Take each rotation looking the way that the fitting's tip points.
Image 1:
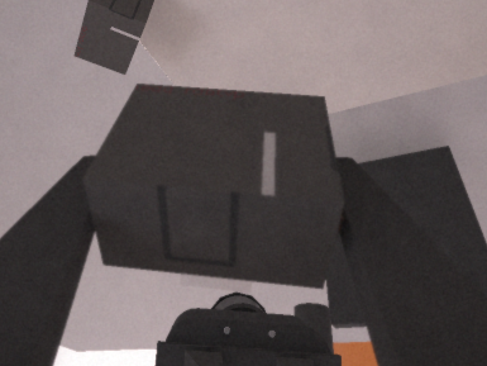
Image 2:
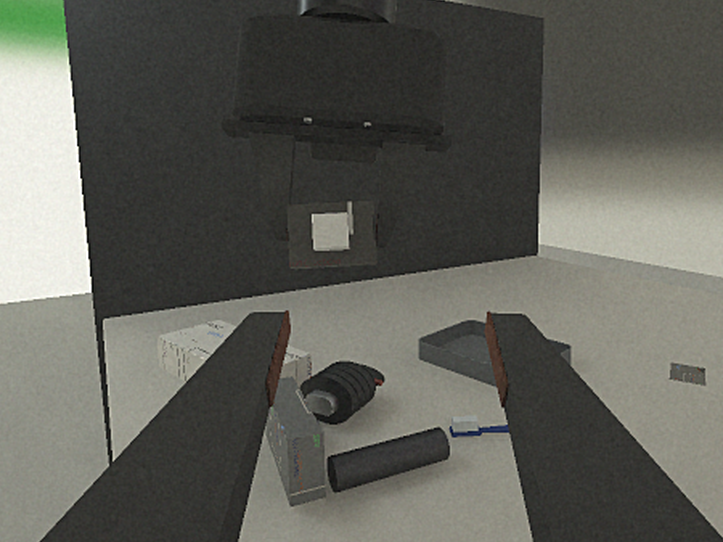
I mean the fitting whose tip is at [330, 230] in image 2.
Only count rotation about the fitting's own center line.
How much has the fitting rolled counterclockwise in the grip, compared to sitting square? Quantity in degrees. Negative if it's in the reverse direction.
-7
